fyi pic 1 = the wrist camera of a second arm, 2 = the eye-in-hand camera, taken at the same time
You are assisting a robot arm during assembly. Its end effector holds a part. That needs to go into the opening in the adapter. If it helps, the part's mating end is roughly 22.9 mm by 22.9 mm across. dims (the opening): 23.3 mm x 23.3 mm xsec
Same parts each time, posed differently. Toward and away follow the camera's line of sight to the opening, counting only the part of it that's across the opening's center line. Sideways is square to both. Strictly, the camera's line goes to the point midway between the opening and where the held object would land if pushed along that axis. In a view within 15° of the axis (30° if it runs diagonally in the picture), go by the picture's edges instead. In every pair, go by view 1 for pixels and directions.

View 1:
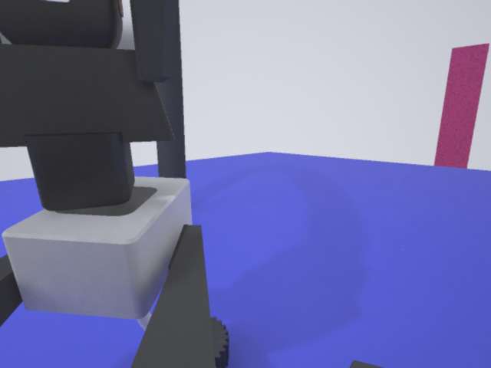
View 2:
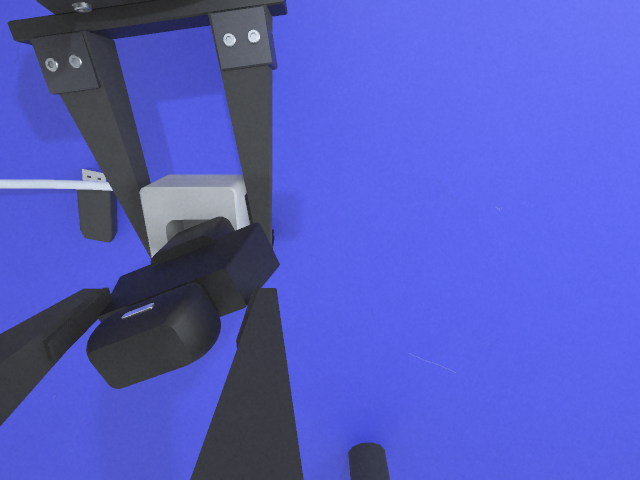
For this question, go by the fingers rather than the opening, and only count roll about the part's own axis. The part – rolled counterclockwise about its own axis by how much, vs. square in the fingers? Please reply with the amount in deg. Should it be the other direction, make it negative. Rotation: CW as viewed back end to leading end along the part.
22

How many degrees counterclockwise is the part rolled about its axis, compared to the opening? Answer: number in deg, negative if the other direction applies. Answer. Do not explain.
22

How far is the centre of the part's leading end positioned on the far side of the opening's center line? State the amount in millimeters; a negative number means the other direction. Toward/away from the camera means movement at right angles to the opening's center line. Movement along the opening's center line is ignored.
3.0

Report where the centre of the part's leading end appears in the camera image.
[94, 194]

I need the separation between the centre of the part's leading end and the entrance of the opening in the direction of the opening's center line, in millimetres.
1.2

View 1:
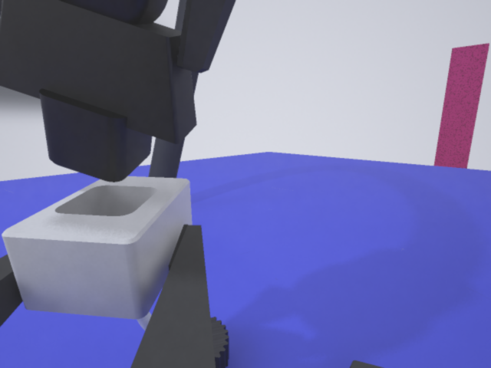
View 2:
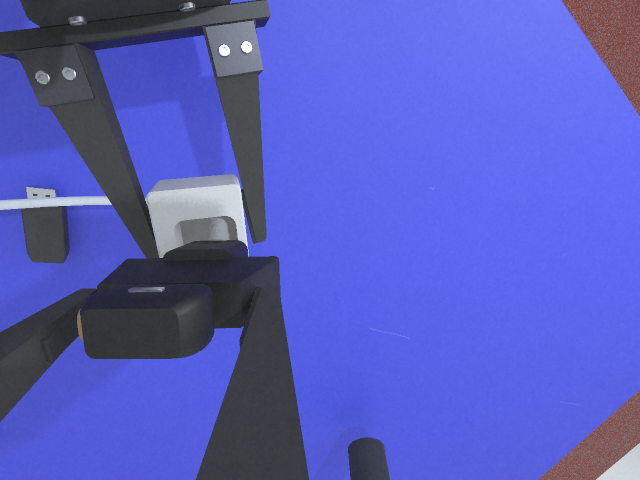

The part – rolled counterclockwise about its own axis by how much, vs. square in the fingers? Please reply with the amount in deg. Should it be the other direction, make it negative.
1

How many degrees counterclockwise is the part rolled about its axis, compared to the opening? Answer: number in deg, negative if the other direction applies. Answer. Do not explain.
-2

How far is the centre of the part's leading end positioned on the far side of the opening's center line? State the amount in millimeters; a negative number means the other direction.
6.5

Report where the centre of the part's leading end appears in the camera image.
[104, 156]

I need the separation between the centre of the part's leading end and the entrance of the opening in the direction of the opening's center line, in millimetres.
12.1

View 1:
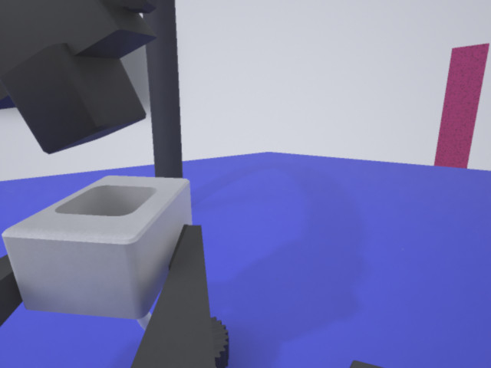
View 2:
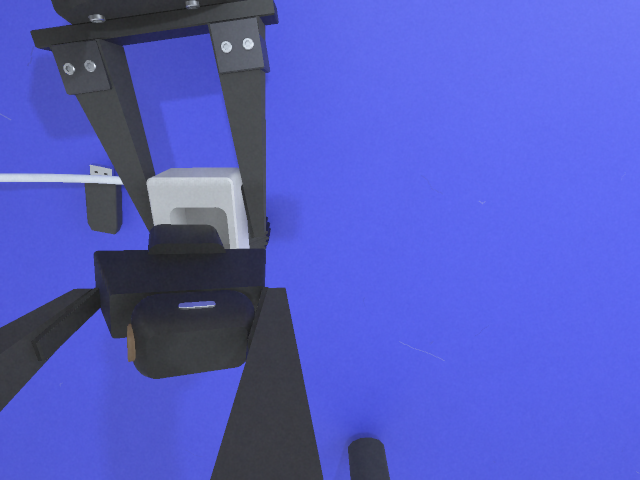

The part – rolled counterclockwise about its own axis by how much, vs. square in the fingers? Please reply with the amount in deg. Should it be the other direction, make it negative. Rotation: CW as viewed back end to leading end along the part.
-8

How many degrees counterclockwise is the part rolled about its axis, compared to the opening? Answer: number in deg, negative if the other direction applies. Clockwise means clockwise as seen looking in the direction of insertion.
-8

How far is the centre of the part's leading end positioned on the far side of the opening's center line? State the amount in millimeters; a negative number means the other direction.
0.0

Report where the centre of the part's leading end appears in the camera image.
[100, 135]

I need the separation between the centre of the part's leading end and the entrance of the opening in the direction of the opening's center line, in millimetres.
19.9

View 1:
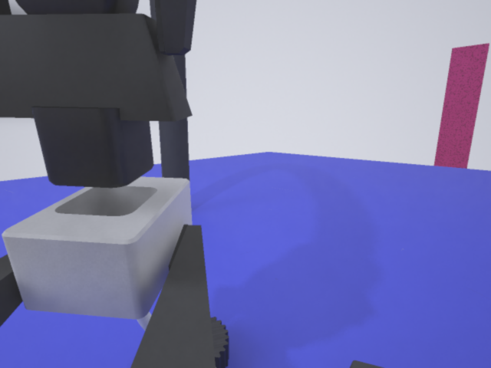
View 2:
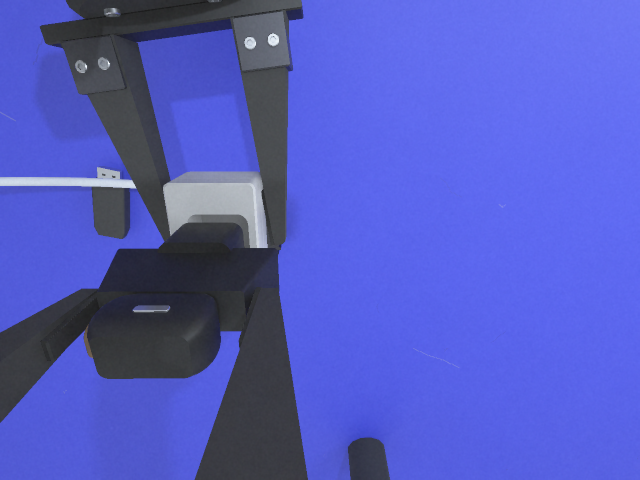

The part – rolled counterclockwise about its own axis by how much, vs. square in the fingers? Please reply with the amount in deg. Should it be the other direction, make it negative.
0

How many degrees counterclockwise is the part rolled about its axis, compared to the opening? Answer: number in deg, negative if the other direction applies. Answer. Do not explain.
0

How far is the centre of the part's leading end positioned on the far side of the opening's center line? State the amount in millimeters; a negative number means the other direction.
0.0

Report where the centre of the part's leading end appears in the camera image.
[107, 174]

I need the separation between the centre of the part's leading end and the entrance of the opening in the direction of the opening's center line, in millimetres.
7.9

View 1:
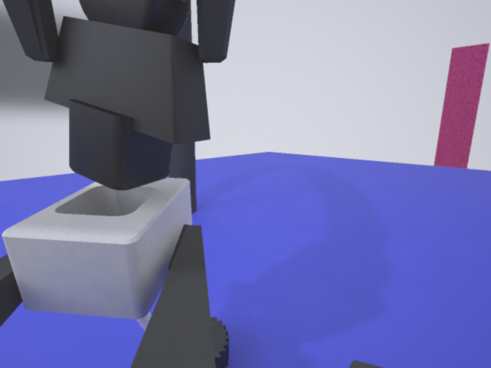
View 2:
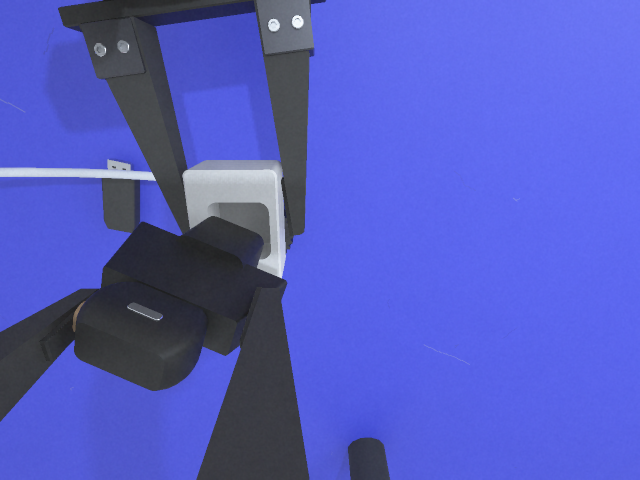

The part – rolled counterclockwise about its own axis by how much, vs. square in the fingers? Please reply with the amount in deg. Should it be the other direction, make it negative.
-19

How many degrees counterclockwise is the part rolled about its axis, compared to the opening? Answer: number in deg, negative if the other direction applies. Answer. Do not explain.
-20

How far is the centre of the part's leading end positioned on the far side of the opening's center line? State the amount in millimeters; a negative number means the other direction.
2.9

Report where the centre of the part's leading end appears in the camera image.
[122, 172]

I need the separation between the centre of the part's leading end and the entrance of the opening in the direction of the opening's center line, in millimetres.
7.1
